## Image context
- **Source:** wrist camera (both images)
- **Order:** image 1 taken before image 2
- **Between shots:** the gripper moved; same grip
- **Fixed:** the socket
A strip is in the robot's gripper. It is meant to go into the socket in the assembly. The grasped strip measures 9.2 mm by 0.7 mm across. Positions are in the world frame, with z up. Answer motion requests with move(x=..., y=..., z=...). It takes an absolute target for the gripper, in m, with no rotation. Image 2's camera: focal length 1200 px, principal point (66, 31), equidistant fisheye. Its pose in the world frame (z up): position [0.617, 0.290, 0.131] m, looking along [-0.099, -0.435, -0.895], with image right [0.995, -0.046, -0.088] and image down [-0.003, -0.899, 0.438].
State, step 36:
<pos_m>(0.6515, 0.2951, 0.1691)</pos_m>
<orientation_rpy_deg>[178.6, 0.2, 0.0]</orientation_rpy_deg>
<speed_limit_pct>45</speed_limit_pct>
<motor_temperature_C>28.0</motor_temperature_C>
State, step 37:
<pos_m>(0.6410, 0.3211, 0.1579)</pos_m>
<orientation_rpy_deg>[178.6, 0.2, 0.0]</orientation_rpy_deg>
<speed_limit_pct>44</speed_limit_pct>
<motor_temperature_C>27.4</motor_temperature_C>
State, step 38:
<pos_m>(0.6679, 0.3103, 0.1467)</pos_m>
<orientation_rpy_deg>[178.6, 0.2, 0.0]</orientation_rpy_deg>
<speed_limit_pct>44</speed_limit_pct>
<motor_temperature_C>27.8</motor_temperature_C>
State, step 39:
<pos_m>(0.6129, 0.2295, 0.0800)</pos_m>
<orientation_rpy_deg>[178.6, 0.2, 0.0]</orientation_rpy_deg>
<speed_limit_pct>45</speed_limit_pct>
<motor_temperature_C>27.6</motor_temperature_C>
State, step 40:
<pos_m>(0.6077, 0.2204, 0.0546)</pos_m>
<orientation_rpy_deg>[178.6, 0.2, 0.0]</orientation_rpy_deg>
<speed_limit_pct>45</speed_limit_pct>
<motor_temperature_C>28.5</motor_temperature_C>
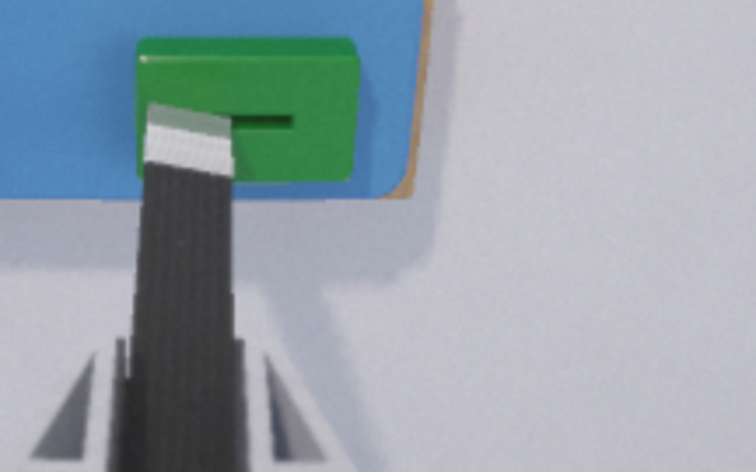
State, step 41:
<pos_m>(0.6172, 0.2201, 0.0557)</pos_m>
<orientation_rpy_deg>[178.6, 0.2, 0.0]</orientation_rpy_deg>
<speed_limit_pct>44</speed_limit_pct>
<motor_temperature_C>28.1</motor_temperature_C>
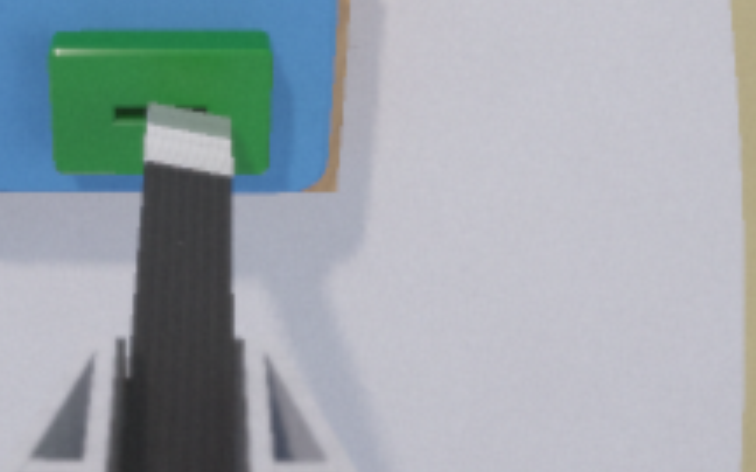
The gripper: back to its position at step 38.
move(x=0.6679, y=0.3103, z=0.1467)
